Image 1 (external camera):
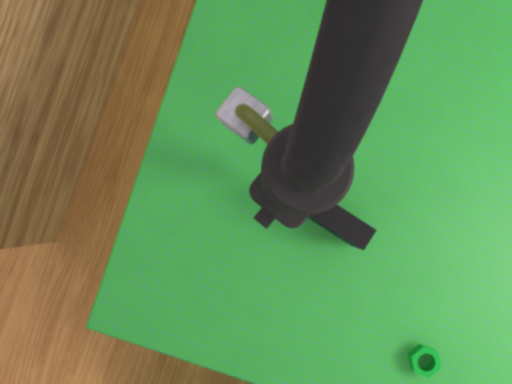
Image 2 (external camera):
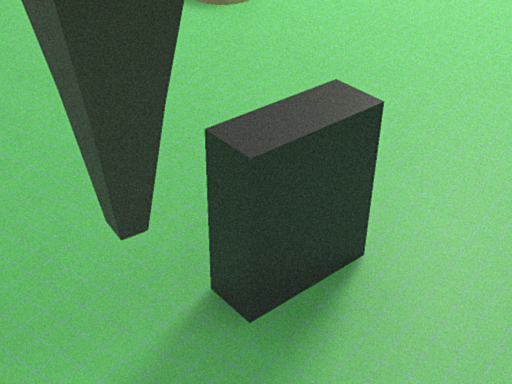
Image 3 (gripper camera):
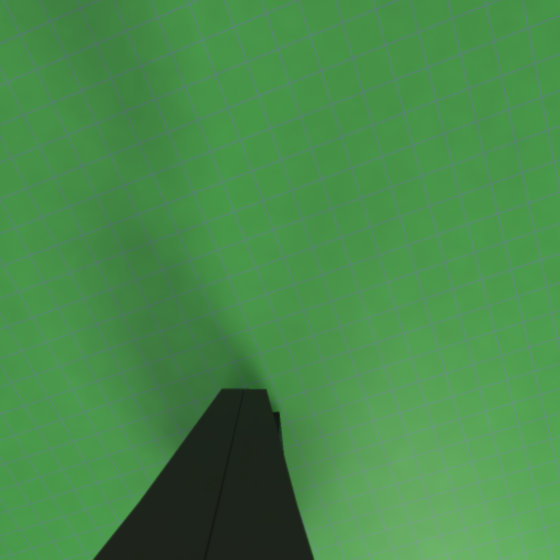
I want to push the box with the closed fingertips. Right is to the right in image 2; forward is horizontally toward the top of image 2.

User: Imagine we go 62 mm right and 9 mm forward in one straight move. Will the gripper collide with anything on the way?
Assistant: Yes.
